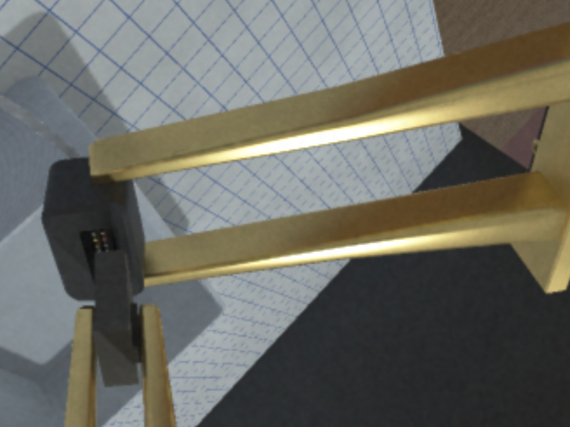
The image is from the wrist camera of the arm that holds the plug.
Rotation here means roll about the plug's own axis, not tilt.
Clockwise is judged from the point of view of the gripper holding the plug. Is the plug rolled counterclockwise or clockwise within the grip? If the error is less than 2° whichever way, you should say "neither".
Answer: counterclockwise
